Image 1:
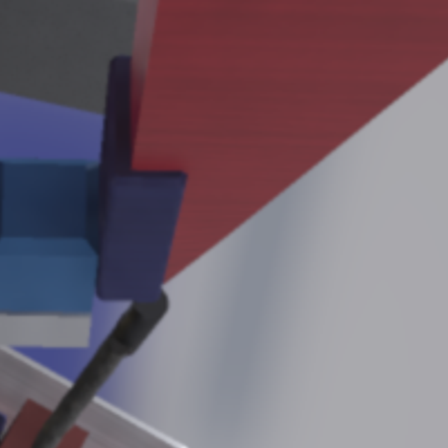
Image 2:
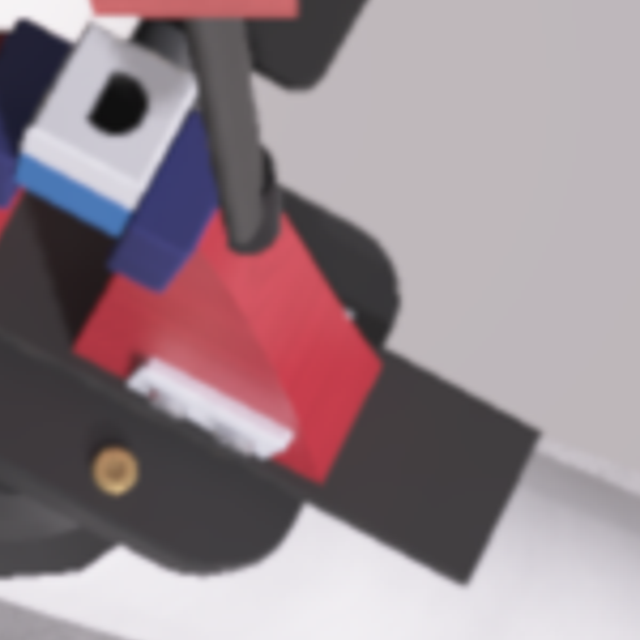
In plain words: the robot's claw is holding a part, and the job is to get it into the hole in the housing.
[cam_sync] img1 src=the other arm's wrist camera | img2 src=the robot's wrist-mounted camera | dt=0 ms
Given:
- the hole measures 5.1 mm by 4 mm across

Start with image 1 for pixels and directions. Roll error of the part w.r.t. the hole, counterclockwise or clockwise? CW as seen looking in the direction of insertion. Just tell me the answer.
Counterclockwise

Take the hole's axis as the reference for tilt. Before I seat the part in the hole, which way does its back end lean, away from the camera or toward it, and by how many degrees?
Toward the camera, by 6.2 degrees.

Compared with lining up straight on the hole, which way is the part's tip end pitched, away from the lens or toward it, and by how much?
Away from the lens, 6.2°

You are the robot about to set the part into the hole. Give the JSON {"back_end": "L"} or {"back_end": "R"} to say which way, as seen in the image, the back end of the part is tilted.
{"back_end": "L"}

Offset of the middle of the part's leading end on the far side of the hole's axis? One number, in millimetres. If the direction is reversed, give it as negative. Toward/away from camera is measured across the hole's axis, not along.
7
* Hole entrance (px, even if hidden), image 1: (42, 305)
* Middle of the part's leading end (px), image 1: (150, 300)
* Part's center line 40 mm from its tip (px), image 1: (57, 425)
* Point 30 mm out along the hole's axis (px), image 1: (40, 396)
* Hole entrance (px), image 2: (115, 103)
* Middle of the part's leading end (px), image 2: (248, 225)
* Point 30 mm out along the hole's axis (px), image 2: (154, 9)
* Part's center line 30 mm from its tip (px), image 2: (220, 56)
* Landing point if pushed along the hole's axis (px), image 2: (228, 248)
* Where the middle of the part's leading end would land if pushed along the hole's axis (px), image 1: (159, 259)
